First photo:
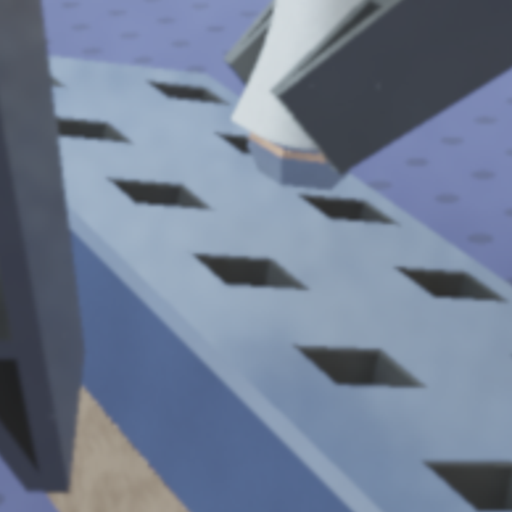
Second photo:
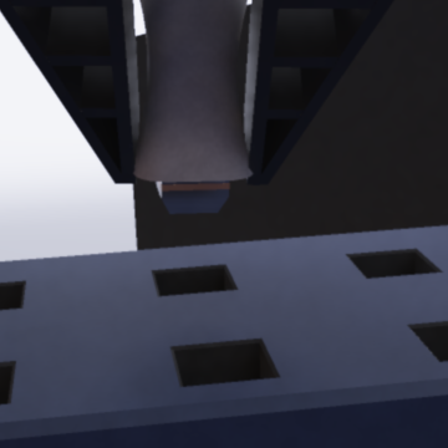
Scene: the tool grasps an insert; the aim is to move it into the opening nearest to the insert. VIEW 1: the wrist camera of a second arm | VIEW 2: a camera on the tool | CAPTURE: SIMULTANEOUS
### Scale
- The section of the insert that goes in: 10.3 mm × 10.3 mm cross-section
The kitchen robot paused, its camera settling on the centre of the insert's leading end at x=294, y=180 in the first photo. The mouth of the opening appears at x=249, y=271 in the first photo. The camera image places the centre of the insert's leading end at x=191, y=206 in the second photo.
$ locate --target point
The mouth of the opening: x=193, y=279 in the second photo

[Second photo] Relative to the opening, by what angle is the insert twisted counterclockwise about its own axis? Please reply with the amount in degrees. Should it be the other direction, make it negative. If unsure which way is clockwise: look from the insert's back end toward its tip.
-0.1
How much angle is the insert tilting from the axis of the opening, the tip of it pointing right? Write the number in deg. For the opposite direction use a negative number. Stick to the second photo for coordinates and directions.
-2.8
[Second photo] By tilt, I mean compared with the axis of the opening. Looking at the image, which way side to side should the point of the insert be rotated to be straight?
Right
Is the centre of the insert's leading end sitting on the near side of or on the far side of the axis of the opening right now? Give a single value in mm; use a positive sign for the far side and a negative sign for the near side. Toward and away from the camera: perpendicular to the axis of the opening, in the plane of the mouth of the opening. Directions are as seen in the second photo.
-4
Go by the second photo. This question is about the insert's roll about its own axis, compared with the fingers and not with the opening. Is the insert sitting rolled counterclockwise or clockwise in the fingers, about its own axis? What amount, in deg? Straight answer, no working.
counterclockwise, 6.8°
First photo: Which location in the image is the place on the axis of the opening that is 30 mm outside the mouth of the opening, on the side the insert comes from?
x=296, y=55
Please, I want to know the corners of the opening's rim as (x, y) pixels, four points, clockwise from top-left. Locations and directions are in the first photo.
x=193, y=253, x=270, y=259, x=306, y=289, x=227, y=284
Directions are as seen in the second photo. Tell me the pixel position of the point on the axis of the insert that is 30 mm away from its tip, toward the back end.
x=192, y=14
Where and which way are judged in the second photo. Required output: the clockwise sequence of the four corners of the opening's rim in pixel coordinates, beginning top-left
x=154, y=270, x=223, y=265, x=235, y=289, x=160, y=295
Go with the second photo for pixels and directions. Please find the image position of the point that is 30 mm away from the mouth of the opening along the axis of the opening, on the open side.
x=185, y=96
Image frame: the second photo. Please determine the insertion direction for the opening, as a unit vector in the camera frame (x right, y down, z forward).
[0.04, 0.99, 0.15]
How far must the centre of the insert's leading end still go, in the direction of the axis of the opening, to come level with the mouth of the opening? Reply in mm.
13 mm
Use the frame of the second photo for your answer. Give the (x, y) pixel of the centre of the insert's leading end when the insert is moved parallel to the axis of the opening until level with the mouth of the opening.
x=194, y=287
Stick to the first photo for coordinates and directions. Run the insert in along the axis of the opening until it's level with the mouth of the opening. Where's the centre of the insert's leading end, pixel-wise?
x=273, y=273
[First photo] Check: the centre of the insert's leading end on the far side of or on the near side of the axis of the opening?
far side
